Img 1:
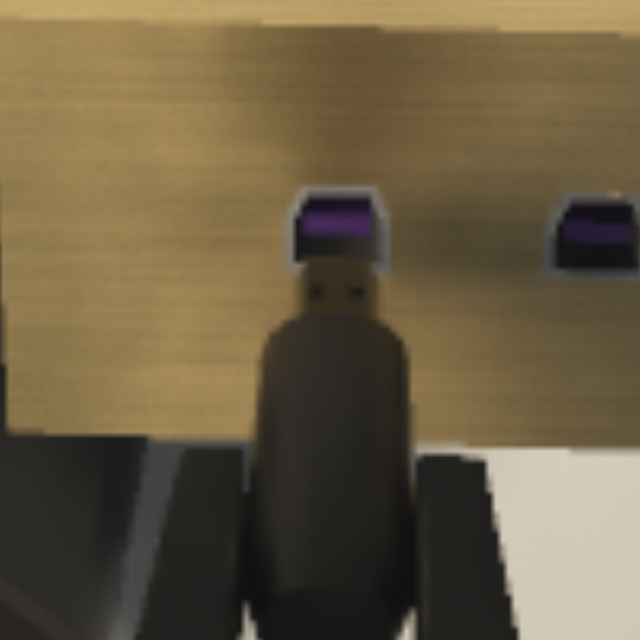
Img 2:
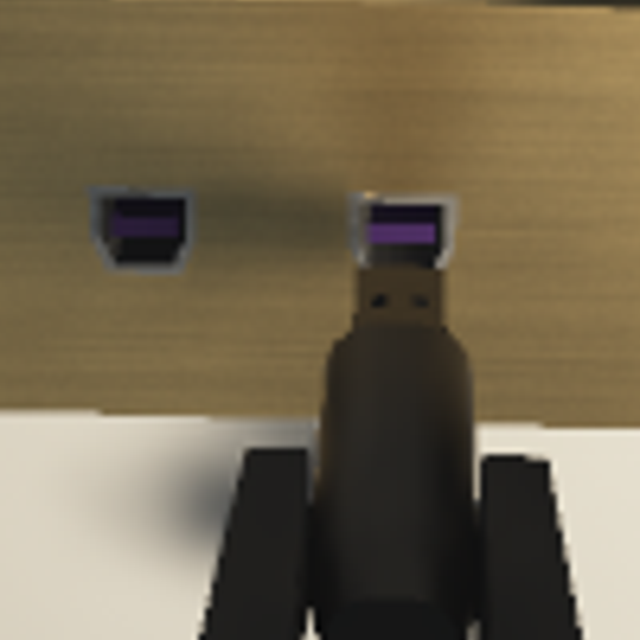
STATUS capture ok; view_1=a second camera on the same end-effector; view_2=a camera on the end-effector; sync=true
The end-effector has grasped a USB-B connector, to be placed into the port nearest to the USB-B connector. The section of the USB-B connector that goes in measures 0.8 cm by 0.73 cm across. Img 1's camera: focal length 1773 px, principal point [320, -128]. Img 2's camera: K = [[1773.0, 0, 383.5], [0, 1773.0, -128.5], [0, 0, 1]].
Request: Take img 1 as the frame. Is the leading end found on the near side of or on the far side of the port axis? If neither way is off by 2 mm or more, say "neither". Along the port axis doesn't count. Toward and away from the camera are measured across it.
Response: neither

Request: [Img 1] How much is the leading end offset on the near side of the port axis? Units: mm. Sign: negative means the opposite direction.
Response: 0.0
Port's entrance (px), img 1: [337, 229]
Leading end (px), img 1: [336, 290]
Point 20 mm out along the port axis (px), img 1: [334, 355]
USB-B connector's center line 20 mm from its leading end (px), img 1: [332, 432]
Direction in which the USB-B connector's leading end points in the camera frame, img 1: [0.02, -0.35, 0.94]
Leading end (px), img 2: [400, 299]
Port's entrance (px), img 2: [401, 237]
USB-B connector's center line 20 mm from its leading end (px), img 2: [396, 442]
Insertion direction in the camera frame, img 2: [0.02, -0.35, 0.94]
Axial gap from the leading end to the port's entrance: 10.3 mm
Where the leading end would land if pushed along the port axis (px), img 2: [401, 238]
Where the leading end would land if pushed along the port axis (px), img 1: [338, 229]

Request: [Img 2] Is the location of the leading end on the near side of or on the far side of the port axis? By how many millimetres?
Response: 0.0 mm
